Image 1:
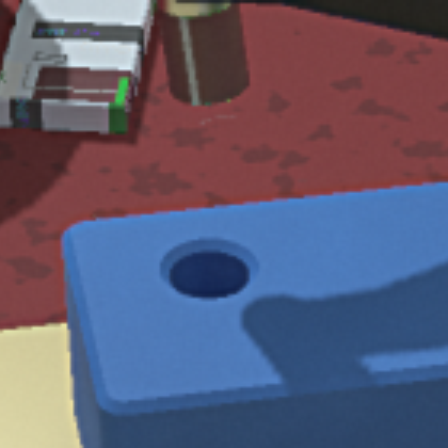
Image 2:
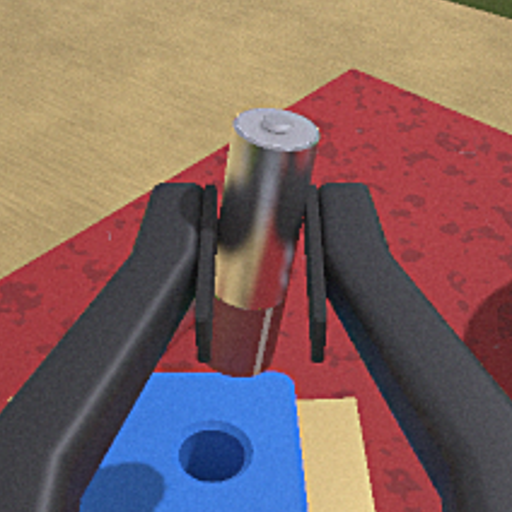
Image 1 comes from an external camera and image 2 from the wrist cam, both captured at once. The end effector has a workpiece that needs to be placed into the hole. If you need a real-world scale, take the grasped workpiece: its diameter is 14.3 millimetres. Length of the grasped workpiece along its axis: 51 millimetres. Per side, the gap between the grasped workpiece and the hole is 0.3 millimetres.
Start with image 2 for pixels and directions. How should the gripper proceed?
Swing the workpiece's upper end 7° left and 6° toward the camera, pivoting on its lower end. Move the workpiece 0.005 m left and 0.002 m away from the camera. Then guide it straight in.
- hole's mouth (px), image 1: [209, 268]
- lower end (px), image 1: [210, 86]
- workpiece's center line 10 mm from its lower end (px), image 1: [202, 35]
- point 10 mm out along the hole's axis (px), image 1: [207, 223]
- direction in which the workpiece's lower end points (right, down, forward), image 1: [0.10, 0.76, 0.64]
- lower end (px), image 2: [236, 353]
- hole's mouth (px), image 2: [211, 451]
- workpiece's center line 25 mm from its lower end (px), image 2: [255, 250]
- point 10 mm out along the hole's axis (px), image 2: [211, 425]
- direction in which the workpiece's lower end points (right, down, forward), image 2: [-0.15, 0.91, 0.40]
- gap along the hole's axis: 0.035 m
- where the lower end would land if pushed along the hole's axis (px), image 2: [234, 457]
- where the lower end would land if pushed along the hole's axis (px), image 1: [214, 251]

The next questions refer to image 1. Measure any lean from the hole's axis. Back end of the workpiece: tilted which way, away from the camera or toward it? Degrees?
Away from the camera, 6°

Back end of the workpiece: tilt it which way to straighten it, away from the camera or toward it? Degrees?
Toward the camera, 6°
